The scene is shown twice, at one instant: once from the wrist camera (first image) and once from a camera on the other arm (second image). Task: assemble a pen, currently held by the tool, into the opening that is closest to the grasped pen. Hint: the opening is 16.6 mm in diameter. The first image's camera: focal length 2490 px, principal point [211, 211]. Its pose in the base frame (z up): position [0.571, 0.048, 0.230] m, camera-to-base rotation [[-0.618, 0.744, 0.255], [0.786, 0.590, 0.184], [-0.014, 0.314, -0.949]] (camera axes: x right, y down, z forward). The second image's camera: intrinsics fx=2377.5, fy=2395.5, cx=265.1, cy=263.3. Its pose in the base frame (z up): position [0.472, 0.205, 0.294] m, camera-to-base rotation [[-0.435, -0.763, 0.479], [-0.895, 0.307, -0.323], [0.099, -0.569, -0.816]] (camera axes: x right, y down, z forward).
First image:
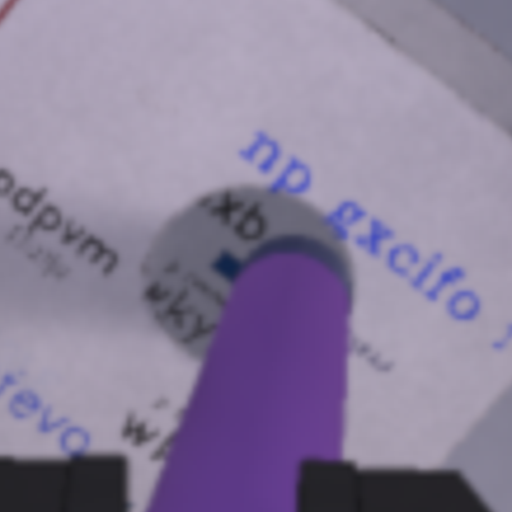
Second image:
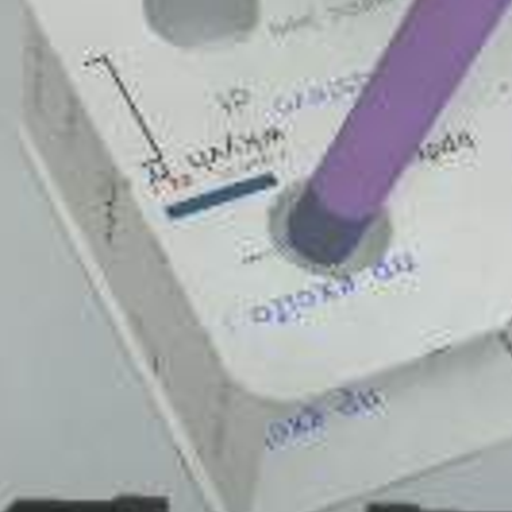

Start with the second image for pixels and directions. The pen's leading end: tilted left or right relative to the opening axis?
Left

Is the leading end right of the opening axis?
No

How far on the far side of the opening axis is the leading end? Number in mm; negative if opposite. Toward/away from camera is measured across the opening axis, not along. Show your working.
The second image: leading end at [318, 237], opening at [329, 222]
The first image: leading end at [293, 291], opening at [248, 285]
Let g be the gap along the axis, d the offset away from the second image's camera, and s the offset to the right in the second image
s ≈ -1.1 mm
In the second image it looks -2.2 mm out along the axis: 0.6 g + 0.8 d = -2.2
In the first image it looks 3.7 mm across the axis (right is positive): -0.96 d - 0.27 s = 3.7
Solving: g = 1.1 mm, d = -3.5 mm
So: -3.5
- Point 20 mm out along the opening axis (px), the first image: [248, 376]
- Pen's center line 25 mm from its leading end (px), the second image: [381, 133]
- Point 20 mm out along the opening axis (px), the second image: [348, 130]
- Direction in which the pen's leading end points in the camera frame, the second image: [-0.30, 0.51, 0.81]
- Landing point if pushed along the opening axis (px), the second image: [317, 241]
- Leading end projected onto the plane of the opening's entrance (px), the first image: [293, 287]

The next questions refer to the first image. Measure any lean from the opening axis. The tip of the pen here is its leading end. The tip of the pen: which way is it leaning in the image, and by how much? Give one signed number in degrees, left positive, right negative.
-3°

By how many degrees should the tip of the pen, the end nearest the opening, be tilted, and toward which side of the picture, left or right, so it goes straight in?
3° to the left

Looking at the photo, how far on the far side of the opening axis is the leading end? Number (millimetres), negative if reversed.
0.2
